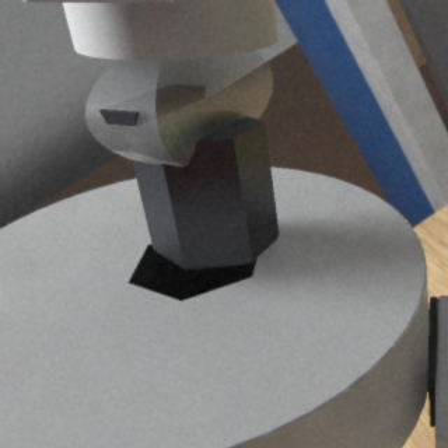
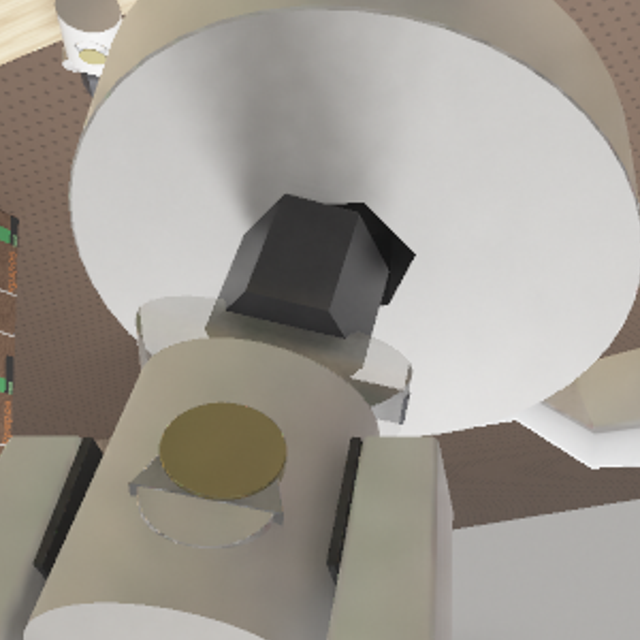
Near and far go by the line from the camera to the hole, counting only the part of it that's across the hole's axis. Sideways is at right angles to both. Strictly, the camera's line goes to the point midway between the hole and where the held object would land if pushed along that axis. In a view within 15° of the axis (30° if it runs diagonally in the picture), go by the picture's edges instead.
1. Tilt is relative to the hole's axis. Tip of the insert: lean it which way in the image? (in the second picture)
Left

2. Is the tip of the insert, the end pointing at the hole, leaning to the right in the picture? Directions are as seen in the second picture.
Yes

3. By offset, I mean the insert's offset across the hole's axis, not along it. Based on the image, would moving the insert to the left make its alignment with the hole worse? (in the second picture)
Yes

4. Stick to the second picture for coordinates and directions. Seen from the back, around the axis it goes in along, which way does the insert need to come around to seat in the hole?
Counterclockwise

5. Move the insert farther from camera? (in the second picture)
Yes
